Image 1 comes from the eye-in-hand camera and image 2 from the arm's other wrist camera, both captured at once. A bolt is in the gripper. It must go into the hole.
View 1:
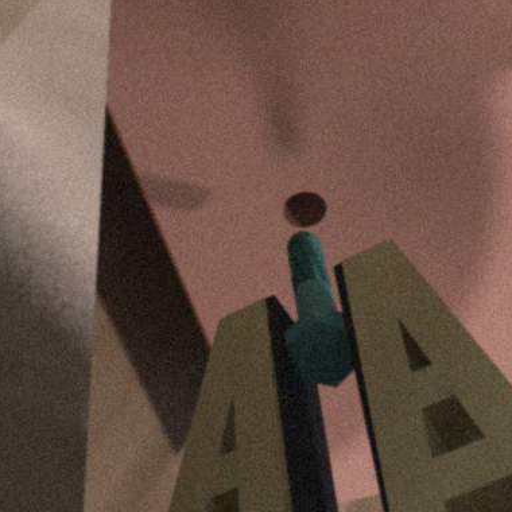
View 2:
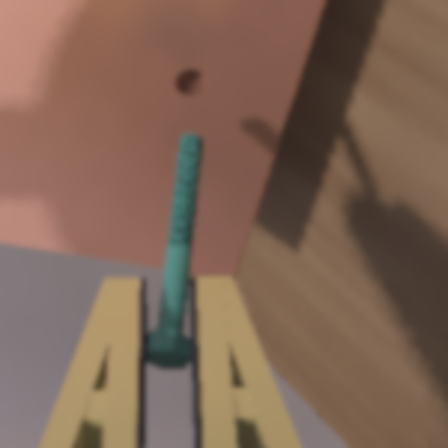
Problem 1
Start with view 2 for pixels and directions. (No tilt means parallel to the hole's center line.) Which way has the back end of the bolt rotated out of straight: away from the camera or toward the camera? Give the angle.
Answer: Away from the camera, 20°

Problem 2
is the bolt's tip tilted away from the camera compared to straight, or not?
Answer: no

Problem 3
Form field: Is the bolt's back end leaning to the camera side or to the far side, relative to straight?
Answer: The back end leans 20° to the far side.

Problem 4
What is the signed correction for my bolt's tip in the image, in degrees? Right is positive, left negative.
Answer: -8°

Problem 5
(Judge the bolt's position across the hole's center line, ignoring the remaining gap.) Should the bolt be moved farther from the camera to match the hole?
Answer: No
